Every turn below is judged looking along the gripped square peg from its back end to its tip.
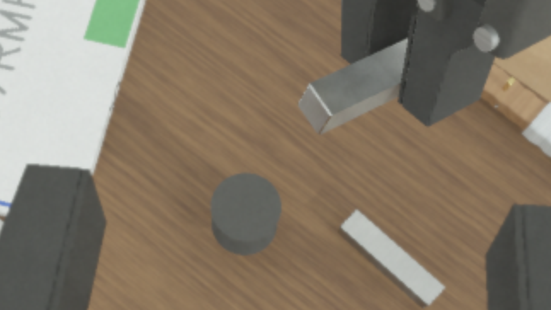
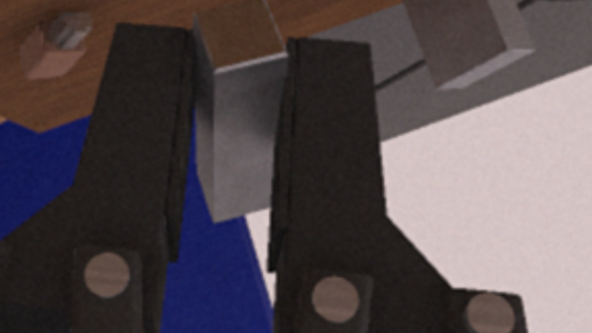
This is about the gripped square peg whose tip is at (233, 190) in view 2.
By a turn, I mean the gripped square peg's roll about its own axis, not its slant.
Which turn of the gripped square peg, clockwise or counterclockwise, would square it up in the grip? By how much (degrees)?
21.6 degrees clockwise
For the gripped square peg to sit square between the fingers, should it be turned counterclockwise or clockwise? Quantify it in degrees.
21.6 degrees clockwise
